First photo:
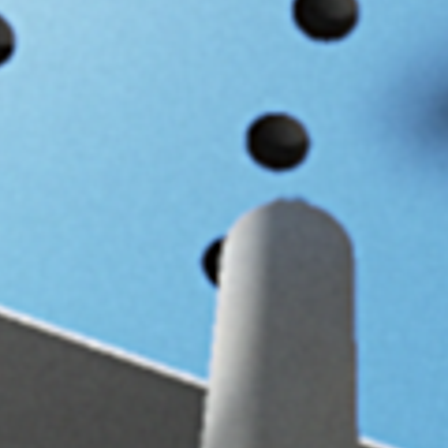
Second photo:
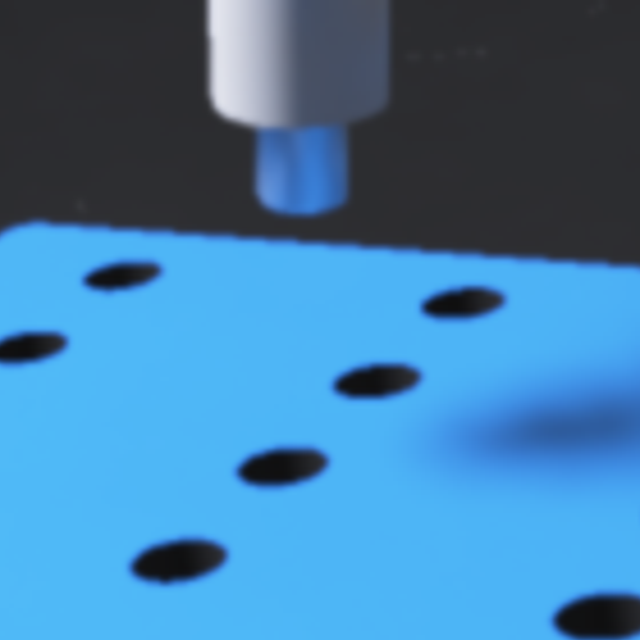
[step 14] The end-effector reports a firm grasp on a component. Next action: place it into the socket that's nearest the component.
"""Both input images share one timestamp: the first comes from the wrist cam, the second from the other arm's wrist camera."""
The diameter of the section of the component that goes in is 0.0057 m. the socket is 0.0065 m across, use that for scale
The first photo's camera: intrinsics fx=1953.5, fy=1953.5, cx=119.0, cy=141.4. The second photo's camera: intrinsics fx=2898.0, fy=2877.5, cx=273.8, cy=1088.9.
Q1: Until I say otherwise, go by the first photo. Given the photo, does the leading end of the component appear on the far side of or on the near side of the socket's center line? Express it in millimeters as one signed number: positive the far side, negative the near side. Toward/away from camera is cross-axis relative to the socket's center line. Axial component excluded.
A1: -2
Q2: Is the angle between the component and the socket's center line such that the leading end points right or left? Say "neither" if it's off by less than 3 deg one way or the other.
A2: left
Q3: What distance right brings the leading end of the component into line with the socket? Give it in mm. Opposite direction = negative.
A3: -3
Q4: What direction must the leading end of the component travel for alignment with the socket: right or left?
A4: left
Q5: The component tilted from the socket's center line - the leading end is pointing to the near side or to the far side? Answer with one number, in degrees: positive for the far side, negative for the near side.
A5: 1
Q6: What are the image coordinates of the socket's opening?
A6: (277, 142)
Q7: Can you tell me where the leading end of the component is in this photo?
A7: (290, 223)
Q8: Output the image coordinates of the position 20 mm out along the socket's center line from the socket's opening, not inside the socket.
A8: (247, 239)
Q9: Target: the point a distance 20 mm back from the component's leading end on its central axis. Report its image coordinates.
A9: (285, 343)
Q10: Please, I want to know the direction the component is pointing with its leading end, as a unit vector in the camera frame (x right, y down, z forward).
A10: [0.10, -0.42, 0.90]
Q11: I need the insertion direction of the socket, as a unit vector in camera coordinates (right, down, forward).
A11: [0.20, -0.42, 0.89]
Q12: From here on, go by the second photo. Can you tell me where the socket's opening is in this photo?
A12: (282, 466)
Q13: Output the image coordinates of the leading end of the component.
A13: (303, 197)
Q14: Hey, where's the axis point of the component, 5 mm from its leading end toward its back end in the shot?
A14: (302, 119)
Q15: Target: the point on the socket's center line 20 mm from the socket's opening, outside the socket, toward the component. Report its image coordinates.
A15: (243, 176)
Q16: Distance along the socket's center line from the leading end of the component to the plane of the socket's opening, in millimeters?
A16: 18 mm
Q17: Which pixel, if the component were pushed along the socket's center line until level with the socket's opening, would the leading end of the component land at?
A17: (335, 459)
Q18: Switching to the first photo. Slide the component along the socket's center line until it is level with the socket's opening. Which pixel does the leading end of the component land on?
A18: (314, 135)
